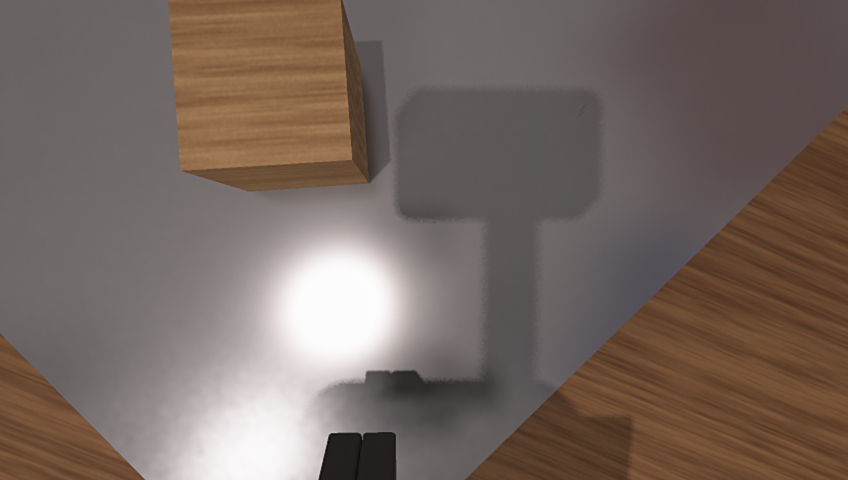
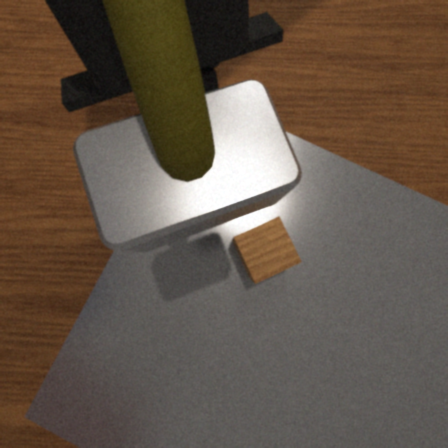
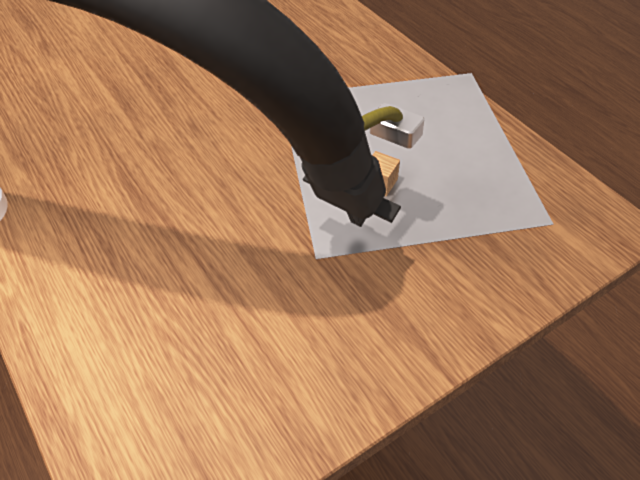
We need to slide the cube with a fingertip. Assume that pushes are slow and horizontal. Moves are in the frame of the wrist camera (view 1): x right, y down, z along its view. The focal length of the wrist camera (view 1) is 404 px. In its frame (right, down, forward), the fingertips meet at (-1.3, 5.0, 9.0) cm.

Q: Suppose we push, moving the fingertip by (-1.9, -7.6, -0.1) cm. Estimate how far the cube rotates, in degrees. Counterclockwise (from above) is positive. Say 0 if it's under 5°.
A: 0

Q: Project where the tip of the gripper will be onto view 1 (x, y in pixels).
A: (279, 122)

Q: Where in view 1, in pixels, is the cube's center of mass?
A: (286, 108)

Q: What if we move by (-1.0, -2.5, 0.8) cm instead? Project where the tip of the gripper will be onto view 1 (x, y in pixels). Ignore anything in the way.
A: (327, 343)

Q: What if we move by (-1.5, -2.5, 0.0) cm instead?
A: (296, 353)

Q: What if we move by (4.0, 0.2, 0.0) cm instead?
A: (541, 475)

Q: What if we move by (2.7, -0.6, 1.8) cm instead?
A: (474, 404)
